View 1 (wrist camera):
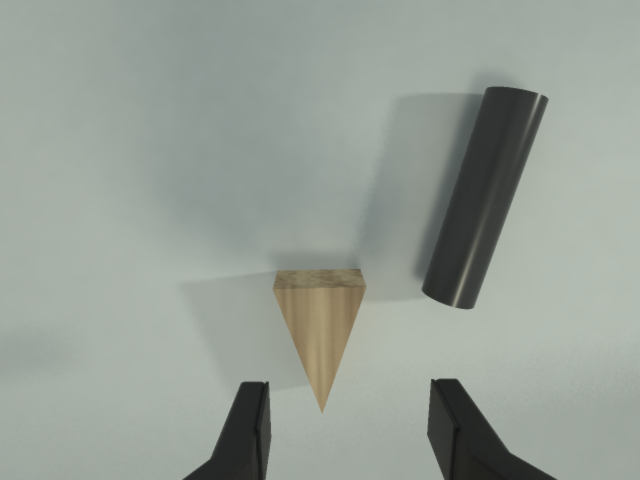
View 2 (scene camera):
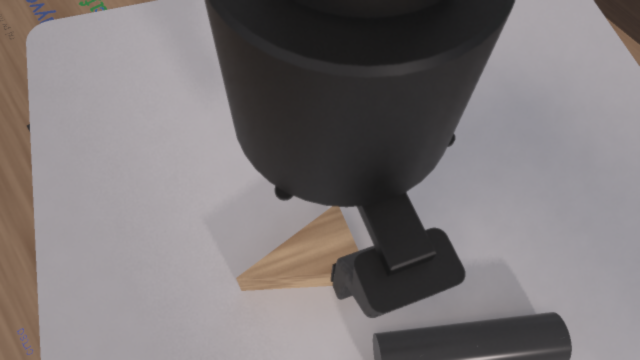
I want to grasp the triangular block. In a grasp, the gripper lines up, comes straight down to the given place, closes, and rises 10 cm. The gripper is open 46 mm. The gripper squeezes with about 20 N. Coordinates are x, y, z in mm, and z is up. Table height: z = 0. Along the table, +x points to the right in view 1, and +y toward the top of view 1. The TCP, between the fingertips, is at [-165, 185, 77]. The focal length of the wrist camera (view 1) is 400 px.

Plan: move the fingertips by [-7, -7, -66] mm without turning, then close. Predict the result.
It's held firmly, and lifts cleanly.
